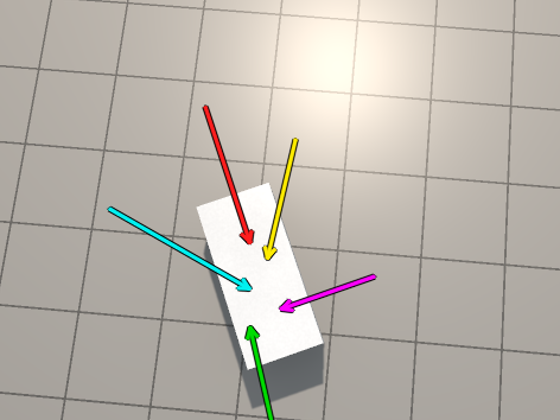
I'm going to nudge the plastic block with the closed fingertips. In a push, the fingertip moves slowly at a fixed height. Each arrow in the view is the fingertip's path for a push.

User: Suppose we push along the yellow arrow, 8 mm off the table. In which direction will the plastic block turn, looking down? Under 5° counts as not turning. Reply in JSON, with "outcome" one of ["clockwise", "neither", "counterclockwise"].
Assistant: {"outcome": "counterclockwise"}
